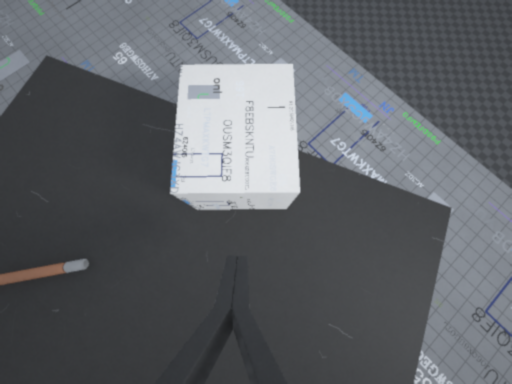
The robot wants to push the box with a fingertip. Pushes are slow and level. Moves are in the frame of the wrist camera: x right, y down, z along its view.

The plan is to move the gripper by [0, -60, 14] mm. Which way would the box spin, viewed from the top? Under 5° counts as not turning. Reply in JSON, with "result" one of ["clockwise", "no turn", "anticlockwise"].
{"result": "no turn"}
